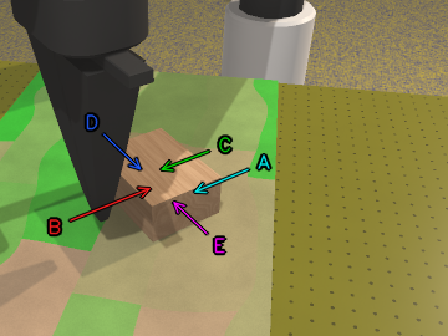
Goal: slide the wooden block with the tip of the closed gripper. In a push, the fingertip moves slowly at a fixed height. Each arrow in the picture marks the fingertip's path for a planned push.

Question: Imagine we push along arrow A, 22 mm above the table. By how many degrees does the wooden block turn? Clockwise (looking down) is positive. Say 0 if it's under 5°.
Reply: 21
